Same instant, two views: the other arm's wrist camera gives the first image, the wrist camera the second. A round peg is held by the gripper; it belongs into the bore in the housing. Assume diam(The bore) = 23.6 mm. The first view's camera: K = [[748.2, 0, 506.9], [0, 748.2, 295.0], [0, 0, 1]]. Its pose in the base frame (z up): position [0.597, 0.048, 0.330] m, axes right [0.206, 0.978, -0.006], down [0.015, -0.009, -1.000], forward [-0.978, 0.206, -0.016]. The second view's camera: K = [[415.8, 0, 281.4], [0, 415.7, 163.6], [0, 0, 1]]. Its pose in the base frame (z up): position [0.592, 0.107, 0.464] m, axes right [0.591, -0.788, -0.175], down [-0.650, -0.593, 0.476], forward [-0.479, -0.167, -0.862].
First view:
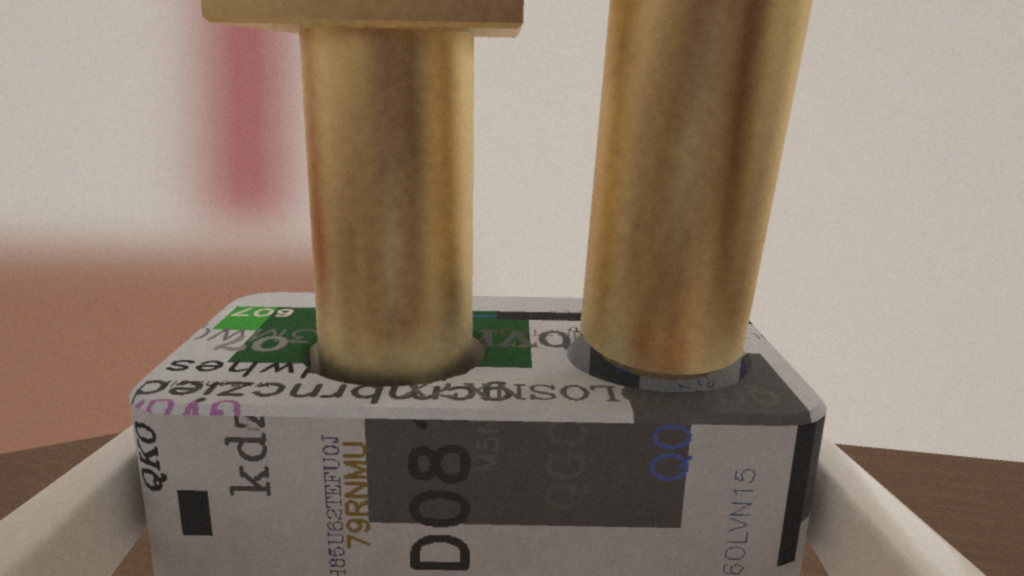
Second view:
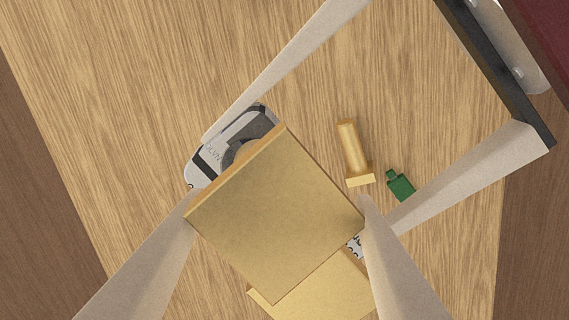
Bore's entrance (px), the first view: x=655, y=352
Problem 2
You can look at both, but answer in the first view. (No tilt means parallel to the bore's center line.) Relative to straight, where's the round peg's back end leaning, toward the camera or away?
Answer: It's leaning toward the camera.
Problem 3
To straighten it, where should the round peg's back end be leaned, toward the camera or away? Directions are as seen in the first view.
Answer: It should be leaned away from the camera.
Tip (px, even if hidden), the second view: x=258, y=163
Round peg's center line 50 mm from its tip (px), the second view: x=270, y=196
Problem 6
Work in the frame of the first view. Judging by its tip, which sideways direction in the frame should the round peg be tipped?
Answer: Right
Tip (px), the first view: x=658, y=346
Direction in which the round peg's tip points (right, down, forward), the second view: [-0.12, -0.19, 0.97]
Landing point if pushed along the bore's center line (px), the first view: x=657, y=364
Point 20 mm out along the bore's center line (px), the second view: x=247, y=183
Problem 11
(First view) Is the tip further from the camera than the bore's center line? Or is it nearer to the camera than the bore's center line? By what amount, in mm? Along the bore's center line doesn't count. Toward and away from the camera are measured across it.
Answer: Nearer, 4.2 mm
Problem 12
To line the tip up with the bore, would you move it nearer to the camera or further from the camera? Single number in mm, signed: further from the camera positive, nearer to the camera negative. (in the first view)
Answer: 4.2
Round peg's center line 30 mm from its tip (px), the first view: x=692, y=108
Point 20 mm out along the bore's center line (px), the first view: x=667, y=204
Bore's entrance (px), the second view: x=250, y=166
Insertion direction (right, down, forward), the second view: [-0.03, -0.29, 0.96]
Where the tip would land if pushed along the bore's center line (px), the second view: x=259, y=161
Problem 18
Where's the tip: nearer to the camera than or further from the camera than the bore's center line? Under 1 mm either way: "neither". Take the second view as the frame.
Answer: Nearer
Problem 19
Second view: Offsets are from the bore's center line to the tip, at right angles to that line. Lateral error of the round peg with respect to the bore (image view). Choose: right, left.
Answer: Right
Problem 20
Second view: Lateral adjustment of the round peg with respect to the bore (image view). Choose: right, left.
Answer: Left
